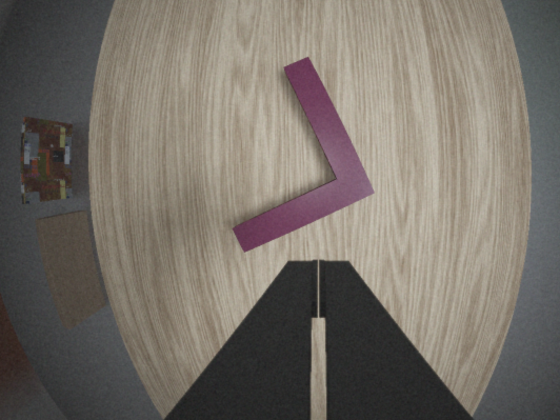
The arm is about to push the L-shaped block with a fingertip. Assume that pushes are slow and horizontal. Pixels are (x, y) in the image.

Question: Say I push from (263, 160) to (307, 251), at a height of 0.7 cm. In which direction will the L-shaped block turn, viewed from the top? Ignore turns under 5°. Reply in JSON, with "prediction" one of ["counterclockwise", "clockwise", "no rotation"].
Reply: {"prediction": "counterclockwise"}
